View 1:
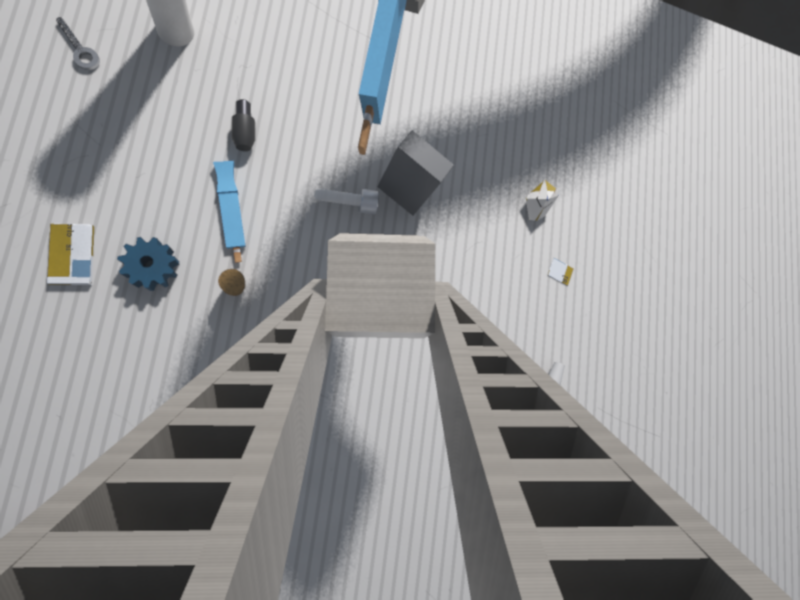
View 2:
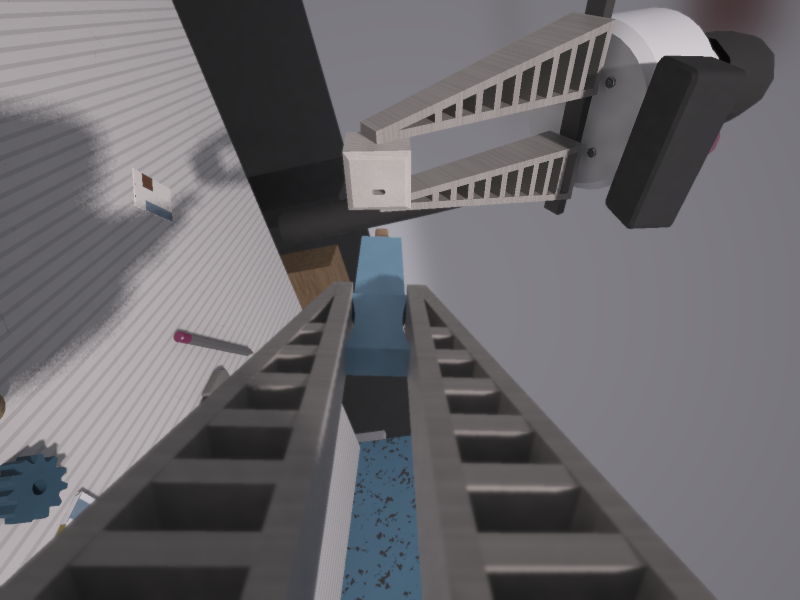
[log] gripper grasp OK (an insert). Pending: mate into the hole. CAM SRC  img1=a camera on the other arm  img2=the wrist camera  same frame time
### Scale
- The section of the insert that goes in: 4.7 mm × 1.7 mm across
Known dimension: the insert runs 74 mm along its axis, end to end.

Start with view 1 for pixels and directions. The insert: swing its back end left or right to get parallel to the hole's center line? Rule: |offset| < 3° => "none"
left
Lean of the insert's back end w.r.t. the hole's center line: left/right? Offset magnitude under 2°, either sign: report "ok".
right
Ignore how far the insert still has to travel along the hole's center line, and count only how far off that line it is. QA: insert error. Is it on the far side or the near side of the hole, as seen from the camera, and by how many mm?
Near side, 1.4 mm
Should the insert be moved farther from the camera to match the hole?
Yes
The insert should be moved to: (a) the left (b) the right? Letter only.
b
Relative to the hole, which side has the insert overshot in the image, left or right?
Left
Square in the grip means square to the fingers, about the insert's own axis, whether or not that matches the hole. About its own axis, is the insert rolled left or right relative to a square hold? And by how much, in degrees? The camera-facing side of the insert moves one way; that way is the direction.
0°
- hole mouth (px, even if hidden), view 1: (369, 245)
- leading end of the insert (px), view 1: (361, 150)
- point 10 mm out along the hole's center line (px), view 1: (370, 207)
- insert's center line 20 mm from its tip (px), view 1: (376, 79)
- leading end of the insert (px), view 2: (381, 230)
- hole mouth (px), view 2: (378, 192)
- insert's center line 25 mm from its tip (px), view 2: (380, 261)
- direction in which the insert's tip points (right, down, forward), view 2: [-0.03, -0.52, 0.86]
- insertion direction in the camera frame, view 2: [-0.03, -0.66, 0.75]
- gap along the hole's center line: 24.3 mm
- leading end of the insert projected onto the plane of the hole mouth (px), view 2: (382, 197)
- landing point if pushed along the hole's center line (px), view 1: (359, 243)
